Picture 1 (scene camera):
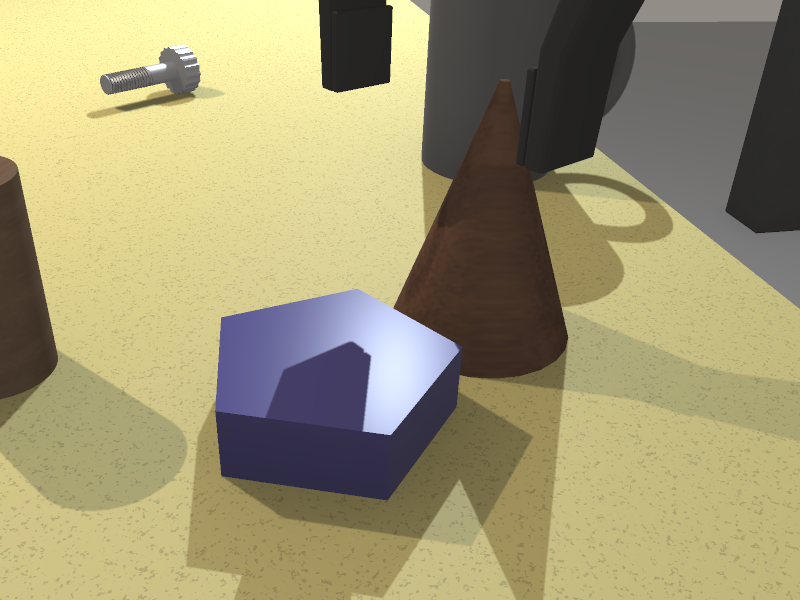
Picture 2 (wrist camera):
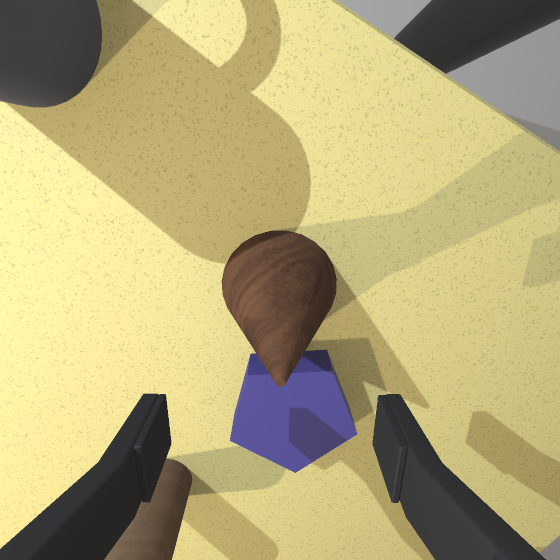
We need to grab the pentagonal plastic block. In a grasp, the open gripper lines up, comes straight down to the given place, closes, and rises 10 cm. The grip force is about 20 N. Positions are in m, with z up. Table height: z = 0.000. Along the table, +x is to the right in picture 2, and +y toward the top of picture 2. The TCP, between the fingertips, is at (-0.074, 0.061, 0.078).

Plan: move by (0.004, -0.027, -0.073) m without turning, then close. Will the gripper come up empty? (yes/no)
no
